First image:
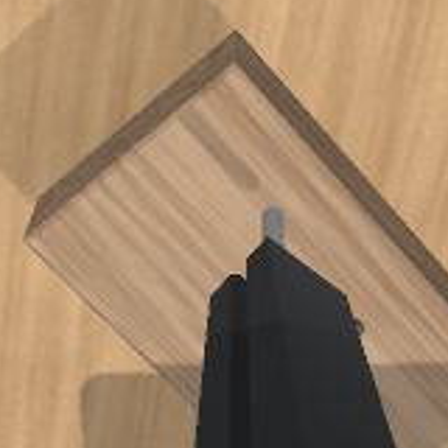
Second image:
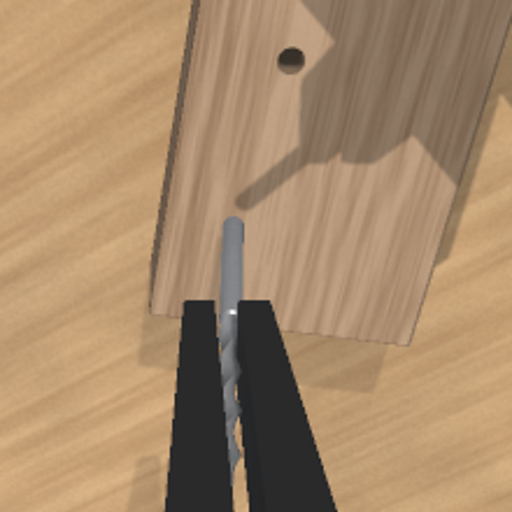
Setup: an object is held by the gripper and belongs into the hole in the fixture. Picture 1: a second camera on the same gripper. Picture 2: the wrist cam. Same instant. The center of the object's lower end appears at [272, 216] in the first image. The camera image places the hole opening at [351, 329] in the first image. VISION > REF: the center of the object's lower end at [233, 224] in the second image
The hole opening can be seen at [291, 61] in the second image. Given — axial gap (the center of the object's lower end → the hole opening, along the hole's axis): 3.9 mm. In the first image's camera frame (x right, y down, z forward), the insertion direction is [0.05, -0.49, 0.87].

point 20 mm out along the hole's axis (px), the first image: [360, 397]
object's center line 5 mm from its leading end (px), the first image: [273, 228]
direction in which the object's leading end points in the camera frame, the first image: [0.05, -0.42, 0.91]
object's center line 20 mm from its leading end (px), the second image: [231, 298]
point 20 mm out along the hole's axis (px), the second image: [305, 115]
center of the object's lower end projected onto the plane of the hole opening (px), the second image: [232, 212]
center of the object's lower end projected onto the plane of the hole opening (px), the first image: [272, 205]
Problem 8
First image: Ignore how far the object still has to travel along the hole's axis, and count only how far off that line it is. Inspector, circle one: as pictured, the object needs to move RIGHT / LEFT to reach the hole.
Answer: Right
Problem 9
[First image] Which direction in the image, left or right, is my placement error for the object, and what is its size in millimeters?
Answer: Left, 10.5 mm
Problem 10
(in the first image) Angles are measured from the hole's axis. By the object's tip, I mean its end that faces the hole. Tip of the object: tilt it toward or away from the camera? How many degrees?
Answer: Toward, 5°
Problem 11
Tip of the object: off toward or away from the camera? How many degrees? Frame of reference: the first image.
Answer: Away, 5°
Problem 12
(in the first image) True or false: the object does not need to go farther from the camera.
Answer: False
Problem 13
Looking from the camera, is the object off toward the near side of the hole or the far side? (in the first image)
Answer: Near side
